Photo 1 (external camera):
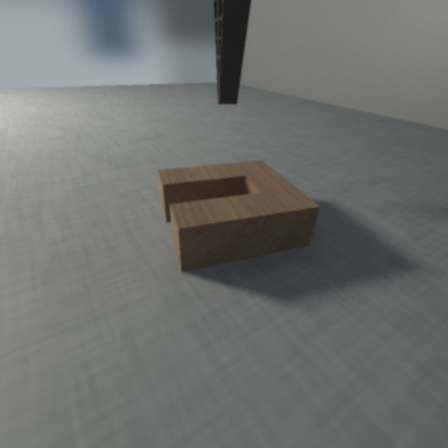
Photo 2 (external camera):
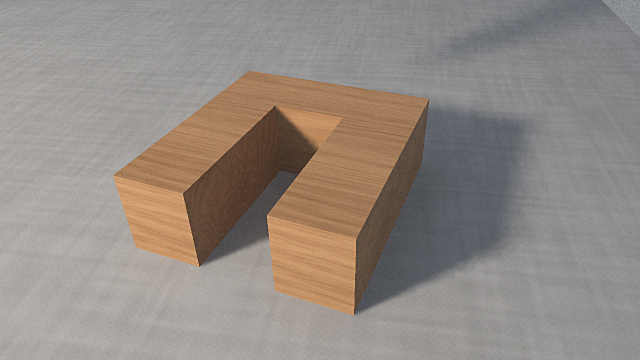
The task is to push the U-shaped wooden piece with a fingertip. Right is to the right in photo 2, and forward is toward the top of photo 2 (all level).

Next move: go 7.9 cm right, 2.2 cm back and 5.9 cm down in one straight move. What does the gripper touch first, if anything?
The U-shaped wooden piece
